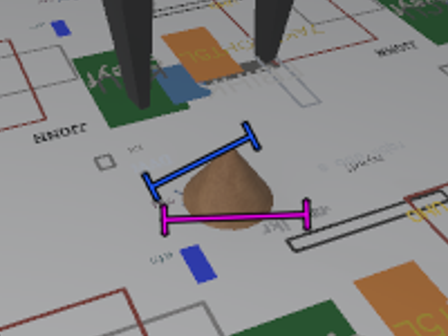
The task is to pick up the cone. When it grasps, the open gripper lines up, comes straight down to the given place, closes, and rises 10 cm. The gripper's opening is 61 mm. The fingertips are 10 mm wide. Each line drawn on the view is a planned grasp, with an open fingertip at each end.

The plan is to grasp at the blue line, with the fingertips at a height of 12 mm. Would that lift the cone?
No
